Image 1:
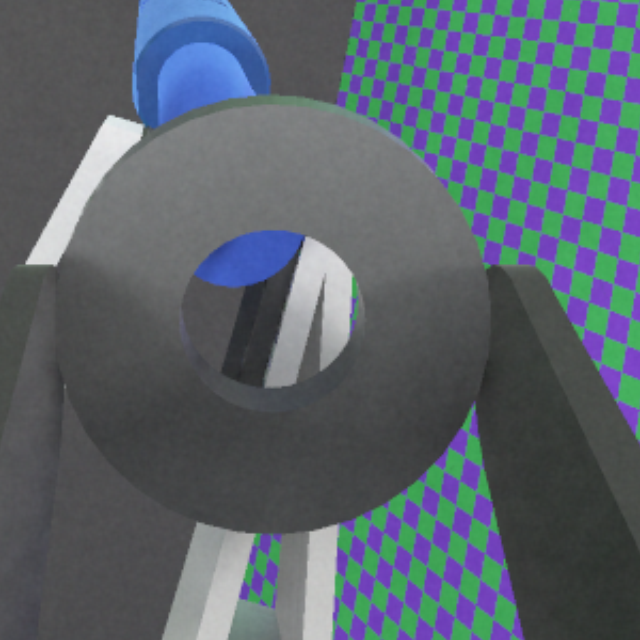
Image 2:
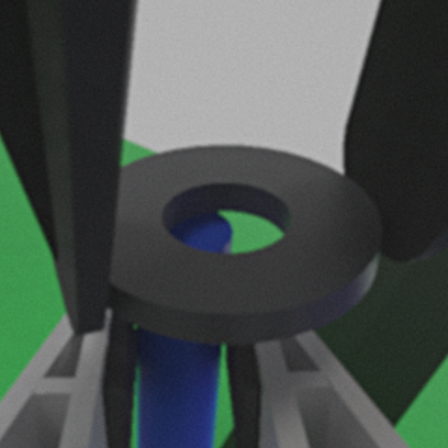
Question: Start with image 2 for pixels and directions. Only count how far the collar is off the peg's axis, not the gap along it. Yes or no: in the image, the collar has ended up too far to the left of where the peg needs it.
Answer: No
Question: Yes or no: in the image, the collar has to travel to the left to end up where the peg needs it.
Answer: Yes
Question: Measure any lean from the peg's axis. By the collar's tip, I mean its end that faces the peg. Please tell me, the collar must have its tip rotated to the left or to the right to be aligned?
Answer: To the left.
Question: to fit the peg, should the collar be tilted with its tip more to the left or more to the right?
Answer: left
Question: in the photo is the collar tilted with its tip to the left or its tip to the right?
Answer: right
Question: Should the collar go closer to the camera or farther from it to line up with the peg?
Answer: Farther
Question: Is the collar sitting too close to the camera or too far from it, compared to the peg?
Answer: Too close
